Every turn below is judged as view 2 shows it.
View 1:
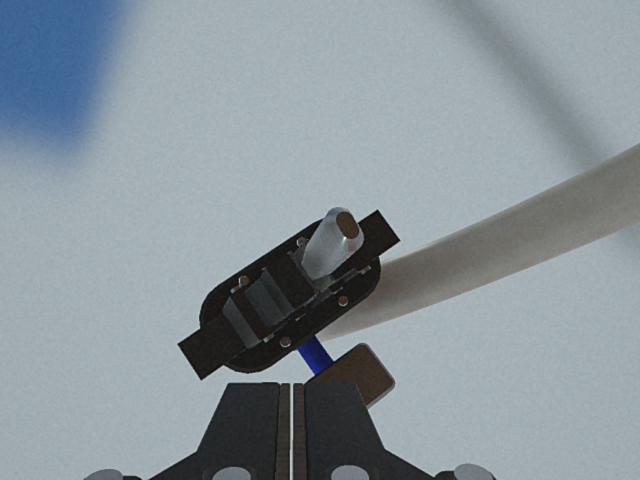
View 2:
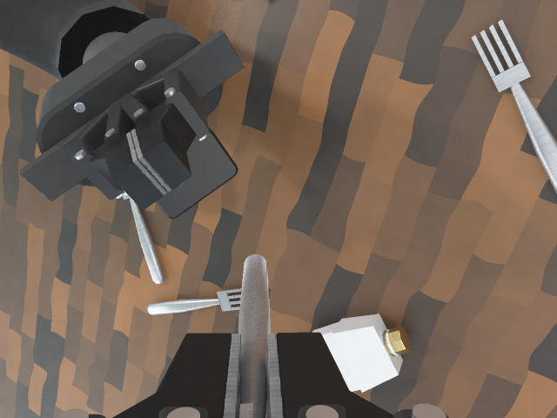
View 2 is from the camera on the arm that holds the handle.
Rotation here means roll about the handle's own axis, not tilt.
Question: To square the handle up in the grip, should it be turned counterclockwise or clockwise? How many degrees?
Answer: clockwise, 5.5°
